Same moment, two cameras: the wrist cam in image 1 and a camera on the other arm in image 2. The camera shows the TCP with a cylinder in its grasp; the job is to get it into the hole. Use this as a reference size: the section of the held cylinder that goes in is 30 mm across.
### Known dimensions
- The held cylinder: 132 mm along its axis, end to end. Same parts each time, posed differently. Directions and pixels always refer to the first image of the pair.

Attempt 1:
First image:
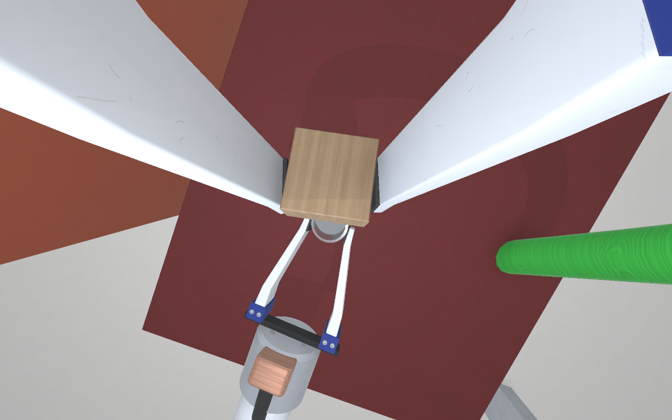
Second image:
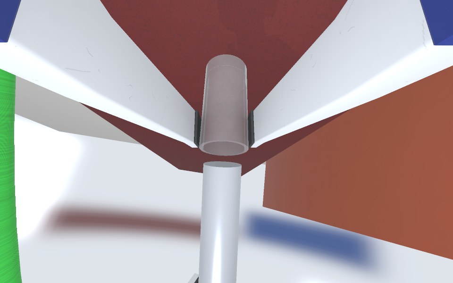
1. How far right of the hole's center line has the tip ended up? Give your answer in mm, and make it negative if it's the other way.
3.4
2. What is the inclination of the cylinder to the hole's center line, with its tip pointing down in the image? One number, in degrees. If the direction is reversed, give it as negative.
20
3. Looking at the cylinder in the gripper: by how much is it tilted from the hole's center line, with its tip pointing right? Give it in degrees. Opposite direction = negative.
-8
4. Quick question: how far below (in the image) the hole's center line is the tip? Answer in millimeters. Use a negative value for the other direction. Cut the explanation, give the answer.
-7.8
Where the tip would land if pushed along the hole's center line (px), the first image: (332,217)
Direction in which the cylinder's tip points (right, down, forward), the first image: [-0.02, 0.19, 0.98]

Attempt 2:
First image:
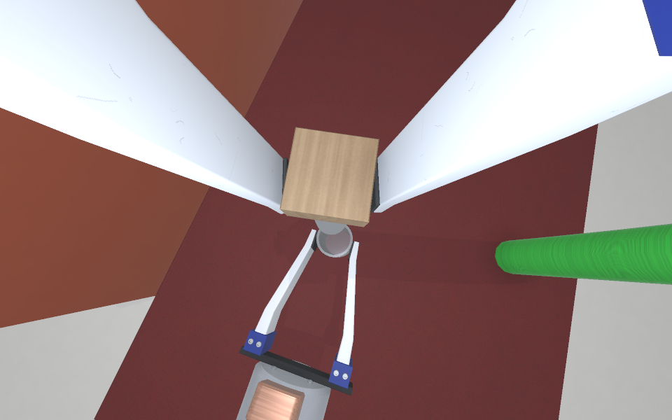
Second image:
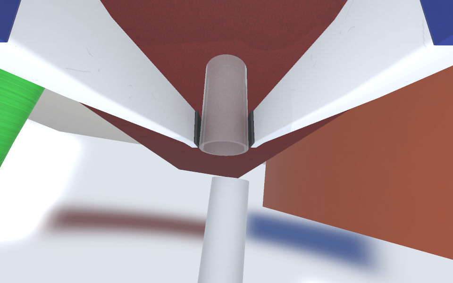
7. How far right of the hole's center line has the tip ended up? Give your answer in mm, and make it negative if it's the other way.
-1.3
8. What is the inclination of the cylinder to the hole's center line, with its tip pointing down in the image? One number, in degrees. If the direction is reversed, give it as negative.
0
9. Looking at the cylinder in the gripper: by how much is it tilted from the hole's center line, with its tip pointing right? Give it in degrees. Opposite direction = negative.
-5
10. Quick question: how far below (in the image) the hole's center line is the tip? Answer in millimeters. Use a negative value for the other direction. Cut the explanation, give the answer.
-17.2
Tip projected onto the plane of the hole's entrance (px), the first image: (333,222)
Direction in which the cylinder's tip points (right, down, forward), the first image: [-0.02, 0.19, 0.98]

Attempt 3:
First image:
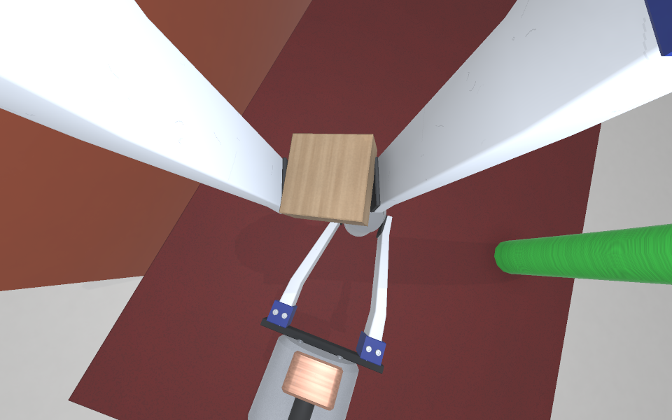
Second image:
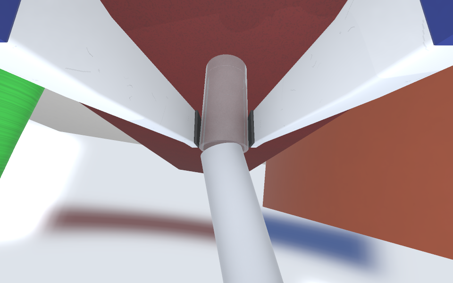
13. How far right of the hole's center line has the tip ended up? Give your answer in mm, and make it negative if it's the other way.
-0.7
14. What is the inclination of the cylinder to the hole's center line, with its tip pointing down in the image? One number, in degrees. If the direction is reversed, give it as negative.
-1
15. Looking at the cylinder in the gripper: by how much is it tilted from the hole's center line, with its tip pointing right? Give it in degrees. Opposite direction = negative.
16
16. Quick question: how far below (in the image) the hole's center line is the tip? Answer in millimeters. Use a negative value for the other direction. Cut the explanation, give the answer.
6.3
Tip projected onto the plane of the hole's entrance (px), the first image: (366,217)
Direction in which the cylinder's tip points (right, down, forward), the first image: [0.26, 0.17, 0.95]

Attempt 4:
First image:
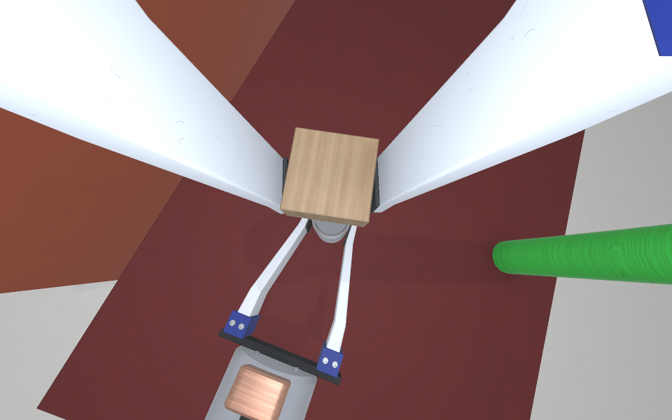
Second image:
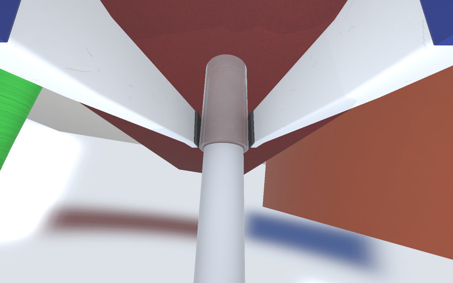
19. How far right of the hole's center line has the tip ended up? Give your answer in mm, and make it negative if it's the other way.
0.0
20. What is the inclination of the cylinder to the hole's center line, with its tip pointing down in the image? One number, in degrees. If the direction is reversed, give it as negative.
0
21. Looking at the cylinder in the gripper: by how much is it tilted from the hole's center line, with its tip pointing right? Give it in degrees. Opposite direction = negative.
0
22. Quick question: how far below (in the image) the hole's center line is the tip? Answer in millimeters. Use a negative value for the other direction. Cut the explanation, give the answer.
0.0
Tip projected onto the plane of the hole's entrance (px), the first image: (331,219)
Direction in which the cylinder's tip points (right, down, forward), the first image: [-0.02, 0.19, 0.98]

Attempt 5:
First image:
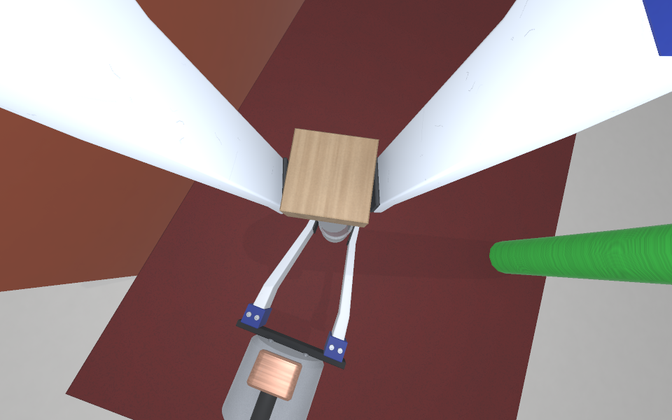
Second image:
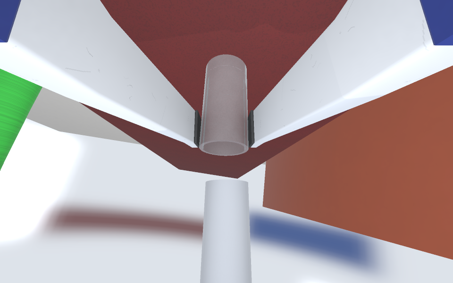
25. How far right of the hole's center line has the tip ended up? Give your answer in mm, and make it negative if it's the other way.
-2.7
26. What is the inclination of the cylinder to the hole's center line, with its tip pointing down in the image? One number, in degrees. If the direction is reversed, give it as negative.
0
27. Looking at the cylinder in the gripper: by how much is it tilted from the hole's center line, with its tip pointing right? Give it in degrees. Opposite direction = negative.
1
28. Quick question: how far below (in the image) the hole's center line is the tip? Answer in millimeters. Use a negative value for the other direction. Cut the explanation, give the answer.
-1.2
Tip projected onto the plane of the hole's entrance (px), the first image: (333,220)
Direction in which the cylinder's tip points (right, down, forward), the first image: [0.00, 0.17, 0.99]
